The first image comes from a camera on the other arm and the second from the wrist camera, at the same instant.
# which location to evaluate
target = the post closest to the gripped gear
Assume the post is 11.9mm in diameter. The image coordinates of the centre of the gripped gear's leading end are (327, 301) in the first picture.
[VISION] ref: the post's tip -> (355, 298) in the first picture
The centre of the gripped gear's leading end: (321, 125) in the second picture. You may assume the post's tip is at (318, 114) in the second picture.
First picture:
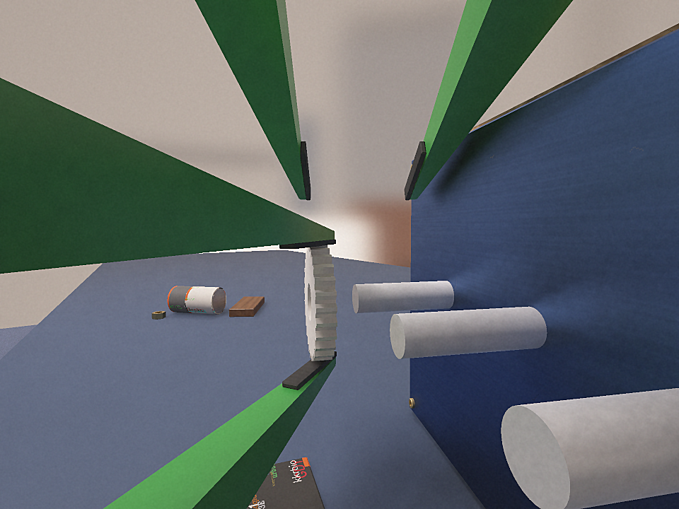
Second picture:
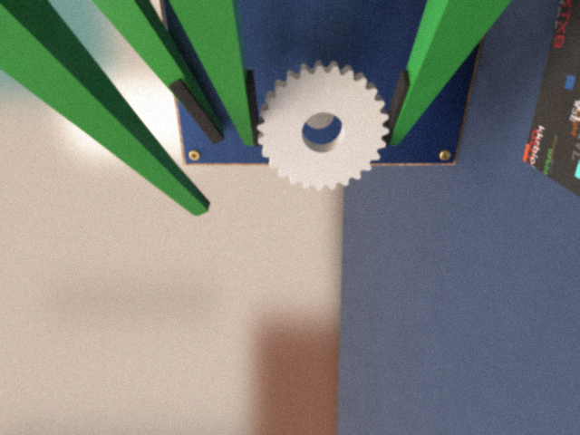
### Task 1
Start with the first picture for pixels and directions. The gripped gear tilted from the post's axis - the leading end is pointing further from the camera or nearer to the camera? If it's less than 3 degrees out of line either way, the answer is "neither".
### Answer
neither
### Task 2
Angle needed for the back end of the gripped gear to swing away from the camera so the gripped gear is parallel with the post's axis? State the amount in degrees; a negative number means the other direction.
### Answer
0.3
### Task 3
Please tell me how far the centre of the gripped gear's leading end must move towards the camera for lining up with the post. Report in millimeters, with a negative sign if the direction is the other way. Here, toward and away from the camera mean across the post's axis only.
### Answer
0.1
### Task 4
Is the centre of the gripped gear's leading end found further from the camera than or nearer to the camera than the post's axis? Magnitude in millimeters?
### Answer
further, 0.1 mm
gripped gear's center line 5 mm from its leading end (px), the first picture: (315, 301)
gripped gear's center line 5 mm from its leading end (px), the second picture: (322, 130)
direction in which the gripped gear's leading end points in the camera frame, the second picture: [0.00, -0.54, 0.84]
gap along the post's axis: 11.7 mm
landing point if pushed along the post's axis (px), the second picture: (319, 114)
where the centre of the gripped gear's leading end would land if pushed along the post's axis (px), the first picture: (355, 299)
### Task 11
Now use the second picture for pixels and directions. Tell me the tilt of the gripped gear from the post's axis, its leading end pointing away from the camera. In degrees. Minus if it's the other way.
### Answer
0.3
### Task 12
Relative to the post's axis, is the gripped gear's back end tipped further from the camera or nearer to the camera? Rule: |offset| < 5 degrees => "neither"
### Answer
neither
